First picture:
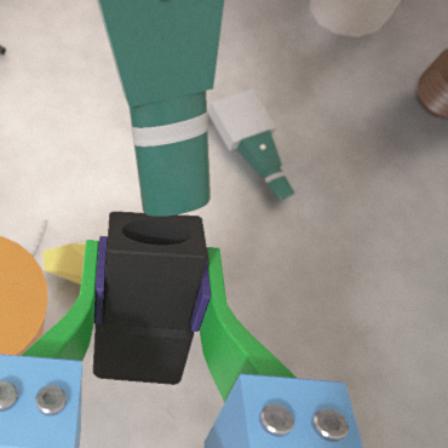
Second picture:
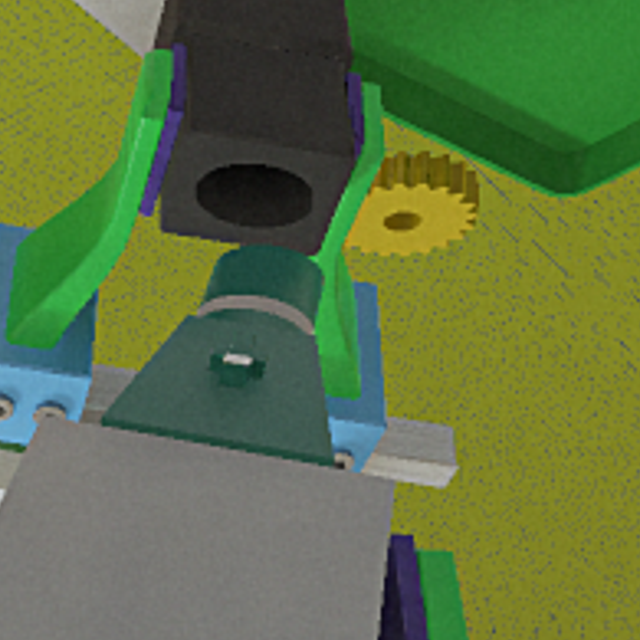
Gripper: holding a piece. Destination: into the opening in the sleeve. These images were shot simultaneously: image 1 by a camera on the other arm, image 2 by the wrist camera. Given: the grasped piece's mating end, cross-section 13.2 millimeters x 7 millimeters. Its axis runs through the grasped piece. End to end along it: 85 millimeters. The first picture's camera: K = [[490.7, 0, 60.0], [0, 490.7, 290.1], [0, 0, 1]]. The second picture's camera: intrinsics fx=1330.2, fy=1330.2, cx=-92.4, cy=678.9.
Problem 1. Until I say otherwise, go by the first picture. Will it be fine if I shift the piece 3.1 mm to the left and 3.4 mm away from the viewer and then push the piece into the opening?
No. Swing the piece's tail end 14° to the right and 6° toward the viewer, pivoting on its leading end. Turn it 8° clockwise, as seen from its tail end. Then make that move, and guide it straight in.
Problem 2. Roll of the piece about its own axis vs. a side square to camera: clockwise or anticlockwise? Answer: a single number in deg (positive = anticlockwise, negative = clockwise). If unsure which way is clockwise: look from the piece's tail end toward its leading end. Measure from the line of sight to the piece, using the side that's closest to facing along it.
9
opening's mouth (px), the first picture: [156, 232]
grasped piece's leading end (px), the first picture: [176, 206]
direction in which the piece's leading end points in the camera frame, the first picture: [0.21, 0.80, 0.56]
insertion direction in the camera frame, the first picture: [0.01, 0.71, 0.71]
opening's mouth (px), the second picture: [255, 196]
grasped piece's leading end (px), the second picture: [269, 271]
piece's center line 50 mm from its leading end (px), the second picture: [203, 497]
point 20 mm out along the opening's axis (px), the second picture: [261, 295]
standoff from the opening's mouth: 9.5 mm
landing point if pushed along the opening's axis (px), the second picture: [266, 226]
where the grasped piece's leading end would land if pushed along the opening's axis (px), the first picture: [169, 244]
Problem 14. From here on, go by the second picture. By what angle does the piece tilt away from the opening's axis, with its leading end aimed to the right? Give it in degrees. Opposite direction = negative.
9
